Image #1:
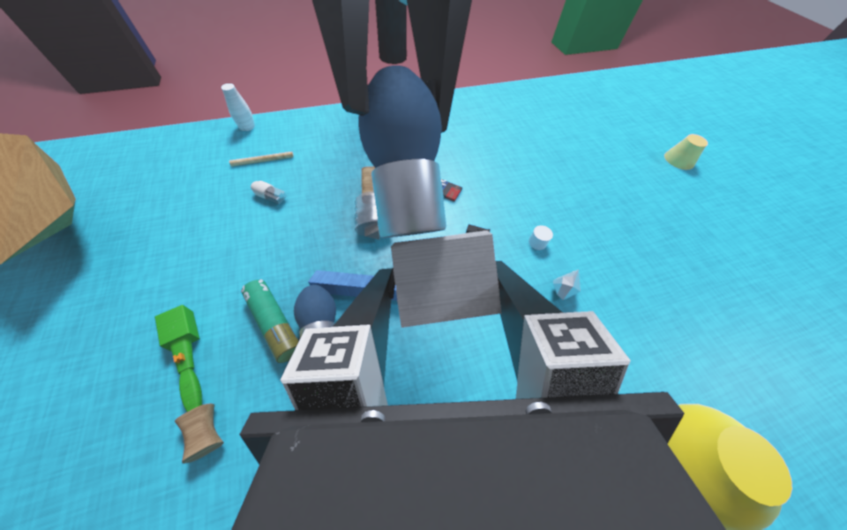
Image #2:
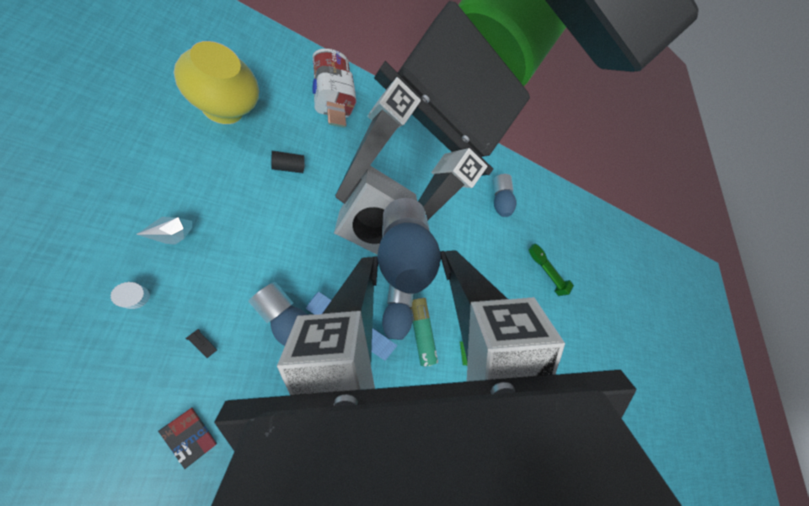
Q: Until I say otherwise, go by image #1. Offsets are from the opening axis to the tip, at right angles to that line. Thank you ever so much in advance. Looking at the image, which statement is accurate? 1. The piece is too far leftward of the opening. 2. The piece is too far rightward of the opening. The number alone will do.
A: 1
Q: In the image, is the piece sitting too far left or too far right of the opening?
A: Left
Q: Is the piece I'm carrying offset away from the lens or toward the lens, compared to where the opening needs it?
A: It's offset toward the lens.
